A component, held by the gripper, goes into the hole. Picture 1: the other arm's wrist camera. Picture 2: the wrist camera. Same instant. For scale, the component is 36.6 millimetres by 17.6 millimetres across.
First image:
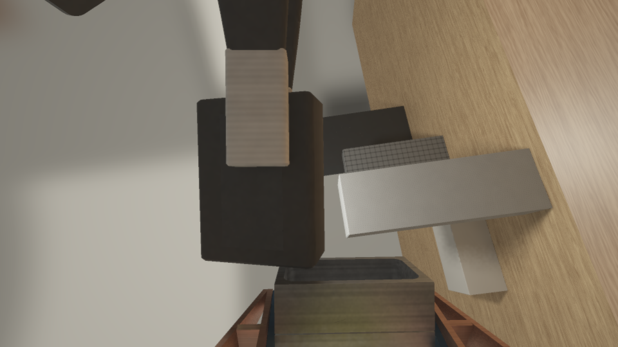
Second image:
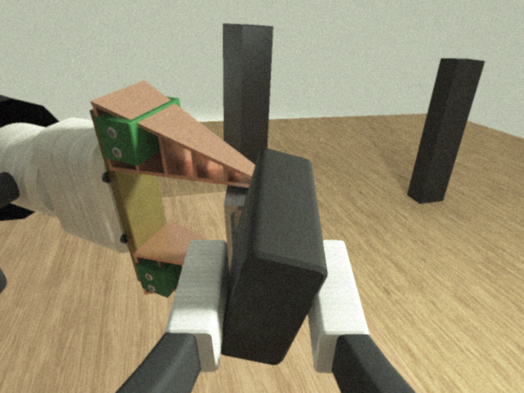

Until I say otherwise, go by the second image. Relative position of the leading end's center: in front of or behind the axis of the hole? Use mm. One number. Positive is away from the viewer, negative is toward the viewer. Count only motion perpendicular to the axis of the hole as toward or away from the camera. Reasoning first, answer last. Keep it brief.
The second image: leading end at (271, 198), hole at (256, 249)
The first image: leading end at (264, 256), hole at (347, 268)
Let g be the gap along the axis, d the offset away from the second image's camera, and s the offset to the right in the second image
s ≈ 5.5 mm
In the second image it looks -17.5 mm out along the axis: 0.67 g + 0.74 d - 0.02 s = -17.5
In the first image it looks 3.0 mm out along the axis: 0.95 g + 0.04 d + 0.32 s = 3.0
Solving: g = 2.4 mm, d = -25.7 mm
Answer: -25.7
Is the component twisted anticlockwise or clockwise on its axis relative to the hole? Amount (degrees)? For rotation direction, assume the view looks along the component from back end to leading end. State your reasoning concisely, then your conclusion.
Across its leading end, its midline runs from (249, 193) to (293, 204)
Matched to the hole, that would run from (248, 198) to (294, 199)
So it's rolled about 15° clockwise
Answer: Clockwise, 15°
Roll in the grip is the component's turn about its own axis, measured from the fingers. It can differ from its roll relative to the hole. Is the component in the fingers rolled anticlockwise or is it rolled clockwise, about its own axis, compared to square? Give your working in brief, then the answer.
Across its leading end, its midline runs from (249, 193) to (293, 204)
Square in the fingers, that would run from (248, 198) to (294, 199)
So it's rolled about 15° clockwise
Answer: Clockwise
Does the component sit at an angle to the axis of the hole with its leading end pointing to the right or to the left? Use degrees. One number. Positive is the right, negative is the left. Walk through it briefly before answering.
Leading end at (271, 198)
30 mm back along its center line: (269, 259)
If it were straight, that would be at (273, 260)
The difference has a component of 3.9 px to the left
At about 3.67 px/mm, that's 3.9 / 3.67 = 1.1 mm
Its back end leans asin(1.1 / 30) = 2° that way, so its leading end points to the right
Answer: 2
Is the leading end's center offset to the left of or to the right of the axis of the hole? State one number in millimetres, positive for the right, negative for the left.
5.5
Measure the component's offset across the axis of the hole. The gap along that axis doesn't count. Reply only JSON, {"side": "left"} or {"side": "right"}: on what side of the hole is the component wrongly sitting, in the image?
{"side": "right"}
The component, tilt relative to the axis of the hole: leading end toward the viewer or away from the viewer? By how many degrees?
0°
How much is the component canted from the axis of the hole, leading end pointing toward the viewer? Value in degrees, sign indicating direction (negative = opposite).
0
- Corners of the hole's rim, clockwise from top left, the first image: (287, 260), (399, 258), (422, 278), (283, 281)
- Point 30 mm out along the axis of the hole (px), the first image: (346, 168)
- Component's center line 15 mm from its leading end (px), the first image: (263, 209)
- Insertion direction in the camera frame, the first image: [0.01, 1.00, 0.00]
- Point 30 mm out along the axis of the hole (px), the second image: (253, 313)
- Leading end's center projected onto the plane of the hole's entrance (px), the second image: (271, 194)
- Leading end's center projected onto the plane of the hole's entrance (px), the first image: (264, 263)
